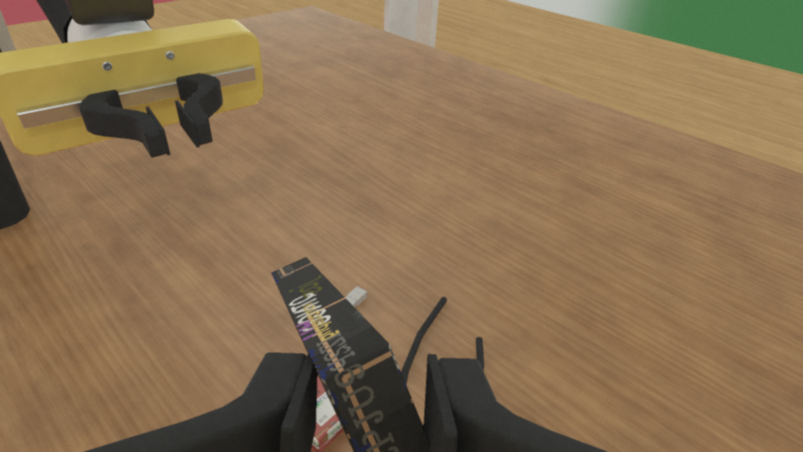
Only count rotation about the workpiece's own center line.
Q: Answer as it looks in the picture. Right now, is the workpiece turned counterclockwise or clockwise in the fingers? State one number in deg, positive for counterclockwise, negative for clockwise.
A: +25
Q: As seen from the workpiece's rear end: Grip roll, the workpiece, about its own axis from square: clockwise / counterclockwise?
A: counterclockwise
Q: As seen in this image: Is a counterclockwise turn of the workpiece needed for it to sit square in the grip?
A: no
